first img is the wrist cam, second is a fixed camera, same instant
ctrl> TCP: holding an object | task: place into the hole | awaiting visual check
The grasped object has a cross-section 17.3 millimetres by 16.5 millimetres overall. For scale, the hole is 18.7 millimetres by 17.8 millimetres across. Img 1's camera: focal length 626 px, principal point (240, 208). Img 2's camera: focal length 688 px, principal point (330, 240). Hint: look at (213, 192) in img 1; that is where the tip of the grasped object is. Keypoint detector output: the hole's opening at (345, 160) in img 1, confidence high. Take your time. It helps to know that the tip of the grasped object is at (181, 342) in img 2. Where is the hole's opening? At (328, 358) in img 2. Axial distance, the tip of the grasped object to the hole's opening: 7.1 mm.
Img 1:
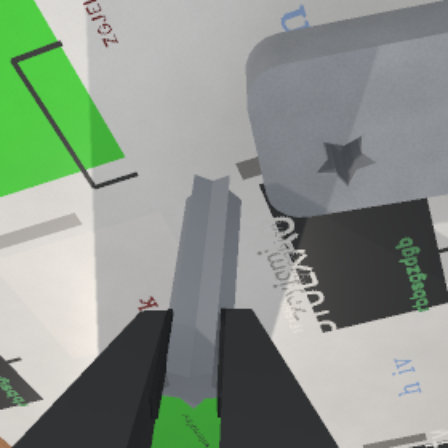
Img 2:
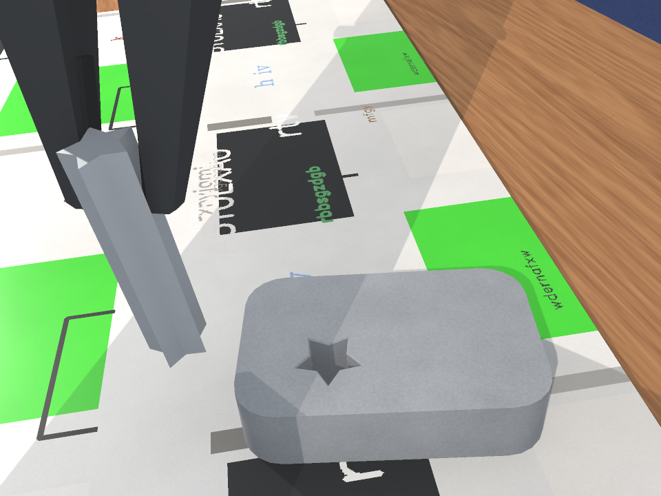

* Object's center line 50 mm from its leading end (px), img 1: (198, 326)
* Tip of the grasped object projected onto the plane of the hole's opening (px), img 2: (185, 359)
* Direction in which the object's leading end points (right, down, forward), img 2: [0.14, 0.75, 0.65]
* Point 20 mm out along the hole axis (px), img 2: (323, 307)
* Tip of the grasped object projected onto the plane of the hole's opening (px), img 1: (213, 179)
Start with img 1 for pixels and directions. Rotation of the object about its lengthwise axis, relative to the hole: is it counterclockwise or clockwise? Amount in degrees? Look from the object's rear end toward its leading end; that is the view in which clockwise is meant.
Clockwise, 10.6°
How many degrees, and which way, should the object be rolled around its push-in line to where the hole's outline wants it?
10.6° counterclockwise.
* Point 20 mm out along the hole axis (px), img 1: (355, 200)
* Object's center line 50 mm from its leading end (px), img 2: (122, 206)
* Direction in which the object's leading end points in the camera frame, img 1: [0.05, -0.69, 0.72]
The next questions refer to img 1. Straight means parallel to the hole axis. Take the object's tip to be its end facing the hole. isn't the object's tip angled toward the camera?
yes
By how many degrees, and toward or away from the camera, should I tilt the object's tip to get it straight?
4.0 degrees, away from the camera.
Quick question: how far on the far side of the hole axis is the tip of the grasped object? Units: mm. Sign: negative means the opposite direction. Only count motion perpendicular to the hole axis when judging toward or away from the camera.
1.5
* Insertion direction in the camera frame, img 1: [-0.01, -0.63, 0.77]
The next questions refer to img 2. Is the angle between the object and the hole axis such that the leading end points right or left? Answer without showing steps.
Right
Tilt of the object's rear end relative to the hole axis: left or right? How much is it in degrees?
Left, 4.8°
